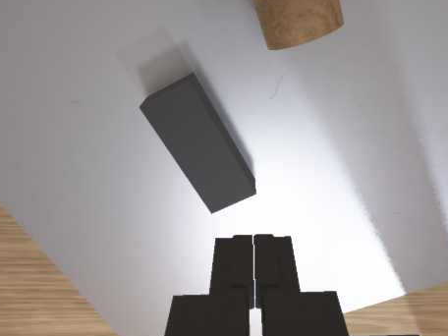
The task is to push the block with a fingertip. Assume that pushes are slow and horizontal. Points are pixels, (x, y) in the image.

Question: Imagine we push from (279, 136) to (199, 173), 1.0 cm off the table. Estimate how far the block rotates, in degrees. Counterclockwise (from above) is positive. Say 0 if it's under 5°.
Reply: -49
